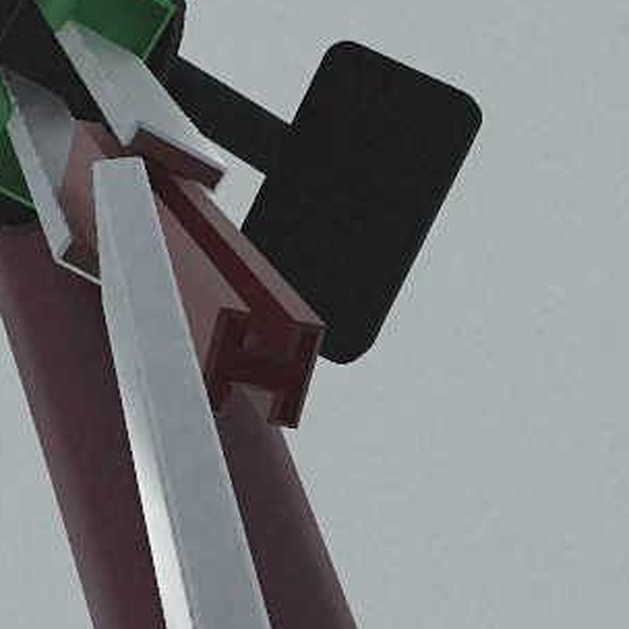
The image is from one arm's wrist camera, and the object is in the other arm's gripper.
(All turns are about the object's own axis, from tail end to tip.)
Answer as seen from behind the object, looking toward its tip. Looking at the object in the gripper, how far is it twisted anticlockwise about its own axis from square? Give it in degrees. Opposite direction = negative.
-17
